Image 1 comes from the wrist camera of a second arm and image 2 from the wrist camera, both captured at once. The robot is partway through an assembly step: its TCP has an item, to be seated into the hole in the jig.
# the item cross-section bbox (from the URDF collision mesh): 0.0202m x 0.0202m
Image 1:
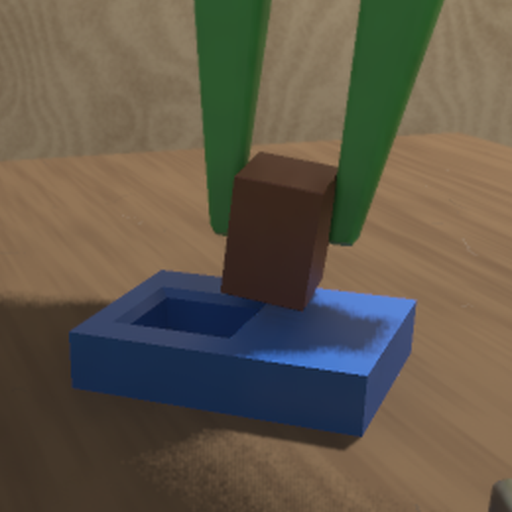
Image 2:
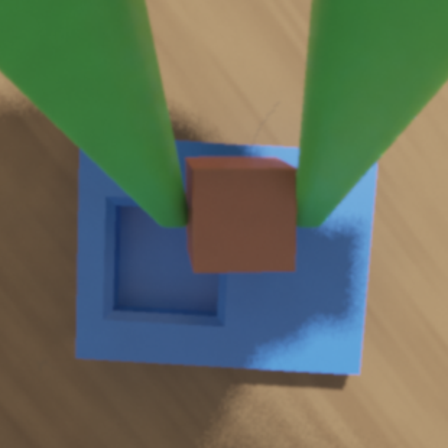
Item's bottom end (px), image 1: (272, 286)
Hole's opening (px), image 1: (194, 310)
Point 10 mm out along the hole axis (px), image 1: (194, 269)
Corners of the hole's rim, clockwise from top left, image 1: (124, 320), (166, 289), (260, 301), (224, 334)
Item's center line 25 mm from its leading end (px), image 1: (287, 185)
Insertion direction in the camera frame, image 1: [0.00, 0.89, 0.45]
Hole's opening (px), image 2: (166, 262)
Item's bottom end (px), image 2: (231, 202)
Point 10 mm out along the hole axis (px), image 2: (161, 267)
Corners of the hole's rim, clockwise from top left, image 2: (114, 205), (221, 212), (216, 318), (111, 311)
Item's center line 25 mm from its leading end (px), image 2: (243, 218)
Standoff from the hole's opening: 3 mm
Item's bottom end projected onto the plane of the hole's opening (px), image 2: (231, 202)
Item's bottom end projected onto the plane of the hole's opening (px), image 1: (271, 299)
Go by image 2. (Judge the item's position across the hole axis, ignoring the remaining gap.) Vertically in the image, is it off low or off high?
High
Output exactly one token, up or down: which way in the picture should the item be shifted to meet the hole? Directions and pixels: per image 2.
down
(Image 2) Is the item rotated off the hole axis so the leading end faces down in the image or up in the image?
Up
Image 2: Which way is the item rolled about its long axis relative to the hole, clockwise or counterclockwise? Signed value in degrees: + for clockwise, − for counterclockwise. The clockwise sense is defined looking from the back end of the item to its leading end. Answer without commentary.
-3.4
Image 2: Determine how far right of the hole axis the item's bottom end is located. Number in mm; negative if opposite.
15
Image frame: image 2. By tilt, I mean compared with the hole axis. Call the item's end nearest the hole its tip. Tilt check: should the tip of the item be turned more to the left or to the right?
right
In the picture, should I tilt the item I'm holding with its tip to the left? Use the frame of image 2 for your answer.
No
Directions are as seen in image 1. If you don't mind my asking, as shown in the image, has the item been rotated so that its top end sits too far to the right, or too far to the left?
Its top end sits 5.6° too far to the right.
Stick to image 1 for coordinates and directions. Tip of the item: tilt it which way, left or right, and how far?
5.6° to the right
